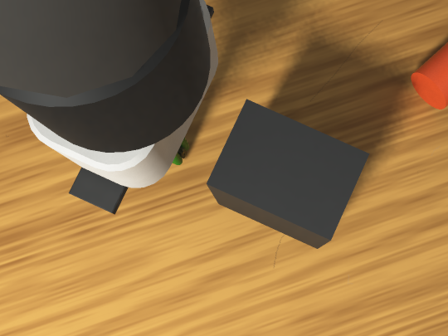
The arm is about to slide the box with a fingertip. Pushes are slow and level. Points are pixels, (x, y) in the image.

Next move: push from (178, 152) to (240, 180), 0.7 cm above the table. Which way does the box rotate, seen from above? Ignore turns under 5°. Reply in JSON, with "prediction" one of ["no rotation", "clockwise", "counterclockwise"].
{"prediction": "no rotation"}
